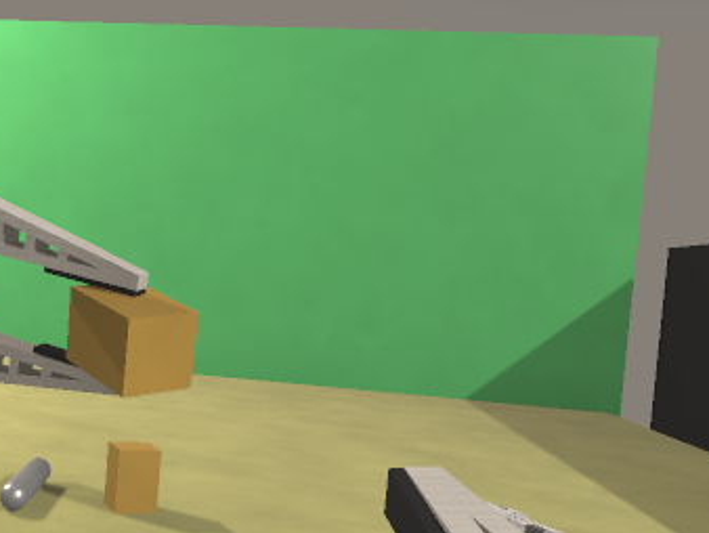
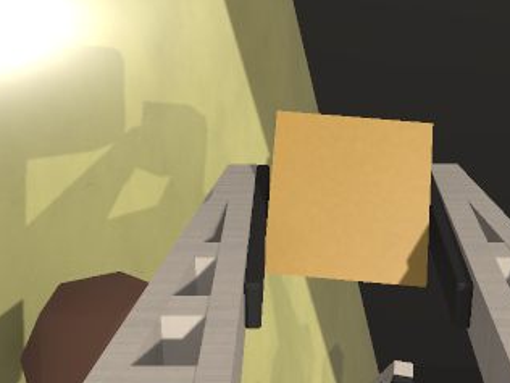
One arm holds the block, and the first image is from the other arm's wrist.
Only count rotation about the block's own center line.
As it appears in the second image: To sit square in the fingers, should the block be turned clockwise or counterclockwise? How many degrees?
Counterclockwise, 4.8°
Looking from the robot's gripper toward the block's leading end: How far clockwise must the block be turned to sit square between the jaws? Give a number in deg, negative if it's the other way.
-4.8
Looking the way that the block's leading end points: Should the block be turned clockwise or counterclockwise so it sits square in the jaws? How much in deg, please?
Counterclockwise, 4.8°
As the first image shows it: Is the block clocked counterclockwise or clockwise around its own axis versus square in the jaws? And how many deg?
Counterclockwise, 4.8°
